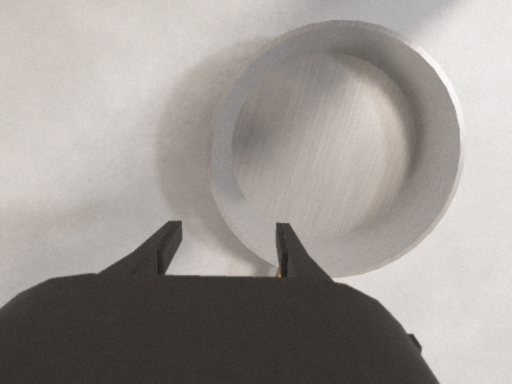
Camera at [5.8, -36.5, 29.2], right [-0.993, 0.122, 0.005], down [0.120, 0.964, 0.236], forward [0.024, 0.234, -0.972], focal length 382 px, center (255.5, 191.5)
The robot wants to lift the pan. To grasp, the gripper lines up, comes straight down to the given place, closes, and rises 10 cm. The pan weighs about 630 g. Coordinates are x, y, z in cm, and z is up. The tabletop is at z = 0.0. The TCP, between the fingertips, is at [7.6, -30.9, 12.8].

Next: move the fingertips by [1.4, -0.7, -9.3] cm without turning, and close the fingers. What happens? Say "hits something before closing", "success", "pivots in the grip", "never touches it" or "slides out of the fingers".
pivots in the grip

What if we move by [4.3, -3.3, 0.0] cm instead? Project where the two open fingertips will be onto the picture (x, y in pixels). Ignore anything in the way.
[71, 169] and [168, 171]

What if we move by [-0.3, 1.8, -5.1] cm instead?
[207, 229] and [278, 230]
